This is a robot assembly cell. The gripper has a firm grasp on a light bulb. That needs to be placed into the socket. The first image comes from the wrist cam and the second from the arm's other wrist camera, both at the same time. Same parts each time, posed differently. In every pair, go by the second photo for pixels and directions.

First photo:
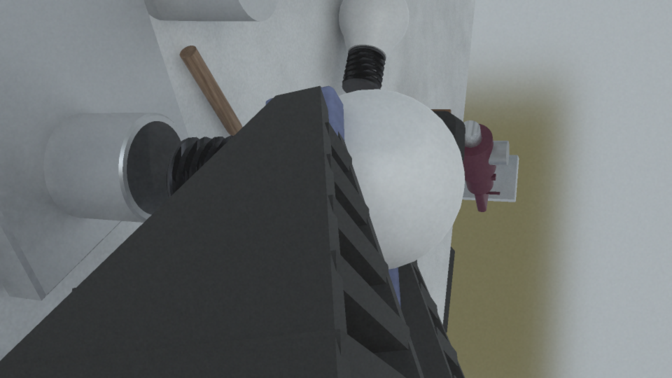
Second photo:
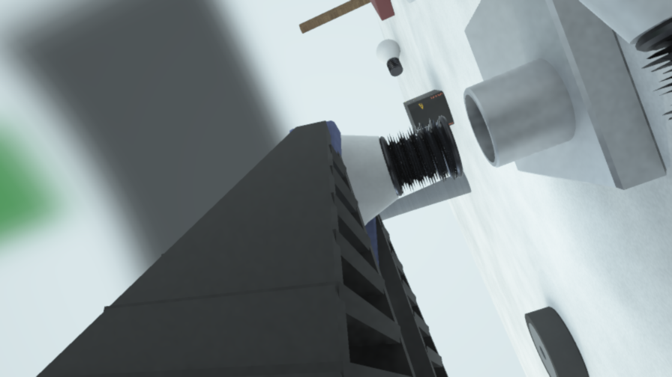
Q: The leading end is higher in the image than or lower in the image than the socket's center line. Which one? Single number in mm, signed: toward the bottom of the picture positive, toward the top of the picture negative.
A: 1.3

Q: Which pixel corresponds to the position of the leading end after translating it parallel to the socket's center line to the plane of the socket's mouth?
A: [482, 134]

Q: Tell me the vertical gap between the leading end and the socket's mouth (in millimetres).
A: 6.3

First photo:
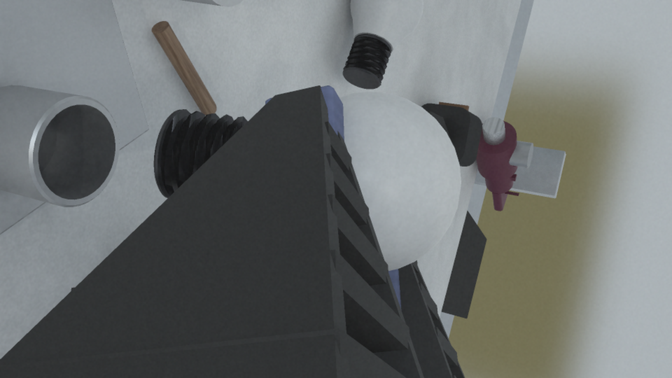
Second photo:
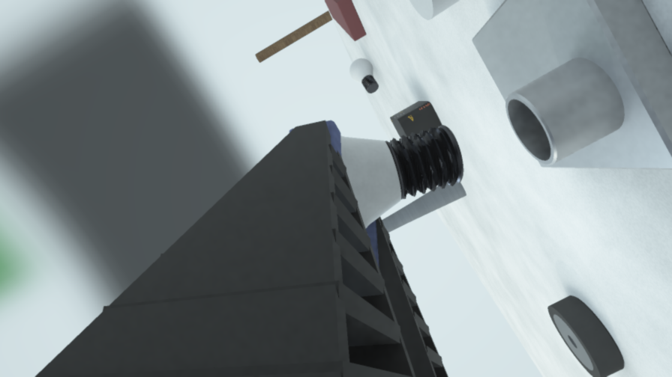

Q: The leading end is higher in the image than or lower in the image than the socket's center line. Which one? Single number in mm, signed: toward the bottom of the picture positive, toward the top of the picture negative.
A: -3.5

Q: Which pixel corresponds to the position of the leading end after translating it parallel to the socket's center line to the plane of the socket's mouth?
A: [519, 116]

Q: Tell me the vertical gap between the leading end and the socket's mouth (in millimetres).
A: 16.5

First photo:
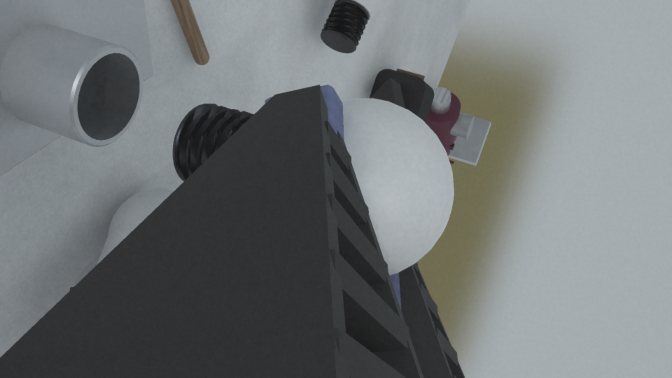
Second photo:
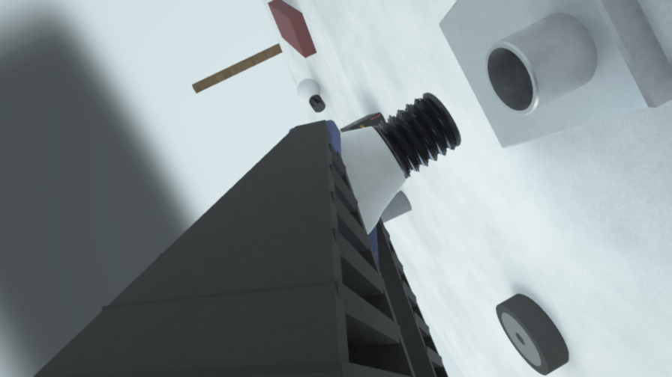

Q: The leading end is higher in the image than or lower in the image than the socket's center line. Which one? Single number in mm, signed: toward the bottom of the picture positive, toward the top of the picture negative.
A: 1.0

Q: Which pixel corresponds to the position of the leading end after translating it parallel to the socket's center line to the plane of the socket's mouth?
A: [516, 80]

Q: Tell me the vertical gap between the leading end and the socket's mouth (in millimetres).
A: 18.5

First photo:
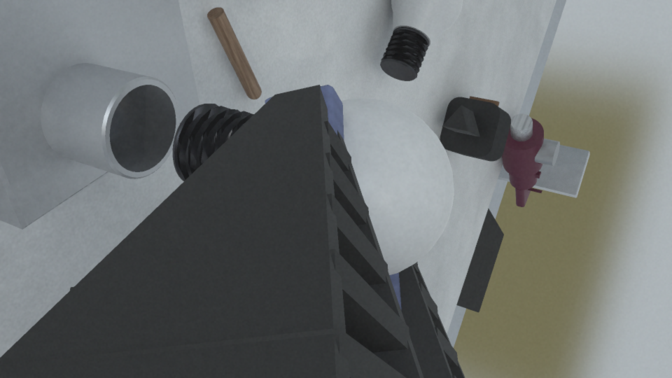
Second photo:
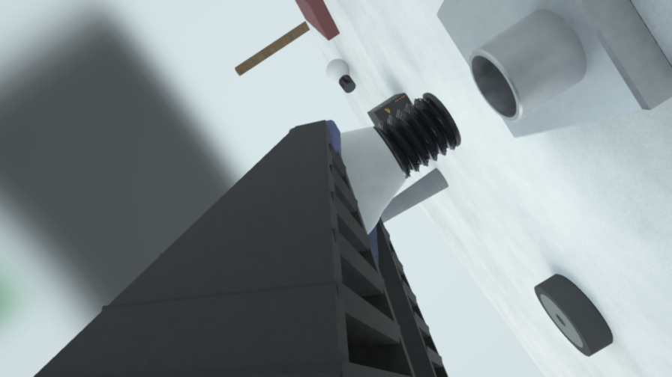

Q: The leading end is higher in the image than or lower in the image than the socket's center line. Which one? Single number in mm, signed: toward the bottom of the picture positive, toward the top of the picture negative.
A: 0.0

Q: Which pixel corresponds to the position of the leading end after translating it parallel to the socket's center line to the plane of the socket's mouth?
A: [493, 87]

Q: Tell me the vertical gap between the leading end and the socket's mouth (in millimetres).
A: 12.3

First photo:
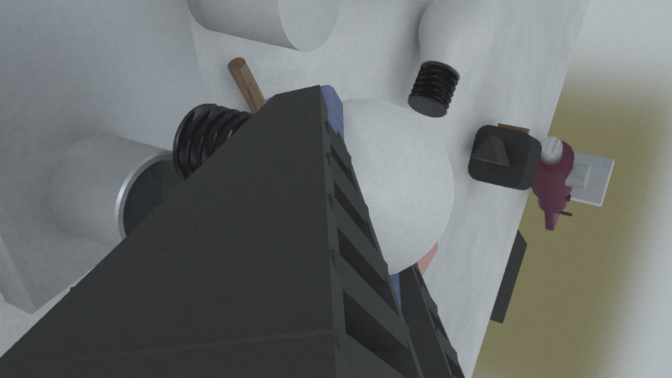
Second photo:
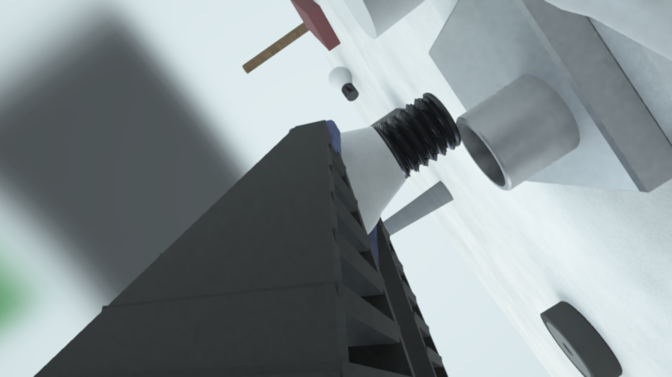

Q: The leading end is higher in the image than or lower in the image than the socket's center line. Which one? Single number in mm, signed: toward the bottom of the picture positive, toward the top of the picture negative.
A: -10.6

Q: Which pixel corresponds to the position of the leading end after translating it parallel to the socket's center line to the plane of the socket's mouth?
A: [446, 116]

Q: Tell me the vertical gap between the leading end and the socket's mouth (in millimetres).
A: 0.8
